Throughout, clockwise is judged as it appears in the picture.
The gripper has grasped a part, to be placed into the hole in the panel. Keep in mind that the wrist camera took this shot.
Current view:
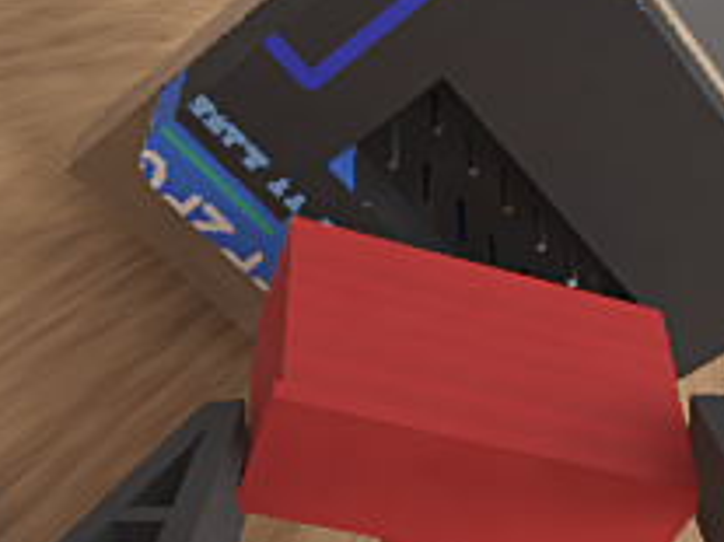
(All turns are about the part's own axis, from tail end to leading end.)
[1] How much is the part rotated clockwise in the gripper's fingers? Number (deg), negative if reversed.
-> 20

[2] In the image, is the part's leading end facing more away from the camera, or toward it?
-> Away

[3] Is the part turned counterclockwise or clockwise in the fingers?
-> Clockwise
